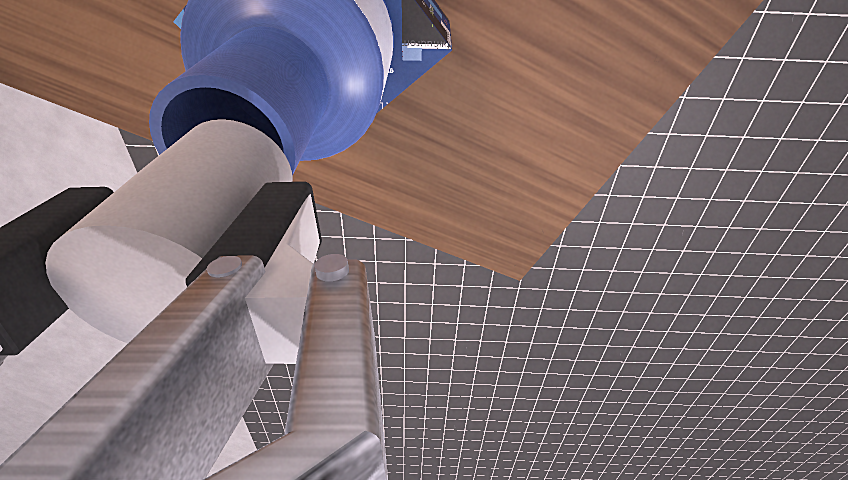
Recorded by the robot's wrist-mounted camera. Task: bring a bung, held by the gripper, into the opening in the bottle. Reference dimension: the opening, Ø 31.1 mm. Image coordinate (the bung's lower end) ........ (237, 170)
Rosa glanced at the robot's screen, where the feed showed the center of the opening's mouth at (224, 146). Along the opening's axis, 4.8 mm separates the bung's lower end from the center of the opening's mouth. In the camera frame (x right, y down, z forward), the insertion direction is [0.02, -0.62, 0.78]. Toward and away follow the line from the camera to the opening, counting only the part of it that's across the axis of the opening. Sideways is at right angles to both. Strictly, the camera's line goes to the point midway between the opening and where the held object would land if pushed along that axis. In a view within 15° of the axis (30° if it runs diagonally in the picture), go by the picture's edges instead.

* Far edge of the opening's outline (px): (197, 182)
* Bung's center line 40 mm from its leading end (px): (160, 278)
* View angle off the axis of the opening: 36.6°
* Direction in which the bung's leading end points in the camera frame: [0.02, -0.62, 0.78]
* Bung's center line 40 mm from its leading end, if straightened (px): (161, 279)
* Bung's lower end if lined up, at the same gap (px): (216, 154)
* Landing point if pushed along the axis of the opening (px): (244, 161)

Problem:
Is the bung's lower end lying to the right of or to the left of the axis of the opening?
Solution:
Right

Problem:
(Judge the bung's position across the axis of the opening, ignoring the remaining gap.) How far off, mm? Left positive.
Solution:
-6.1 mm
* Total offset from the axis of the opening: 6.1 mm
